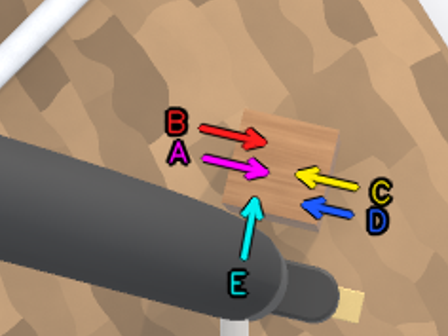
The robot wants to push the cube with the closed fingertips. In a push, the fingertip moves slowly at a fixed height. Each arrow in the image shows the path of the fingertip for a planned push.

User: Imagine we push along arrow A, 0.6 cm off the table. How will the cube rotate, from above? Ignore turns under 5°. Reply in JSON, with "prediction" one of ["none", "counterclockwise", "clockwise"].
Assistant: {"prediction": "none"}
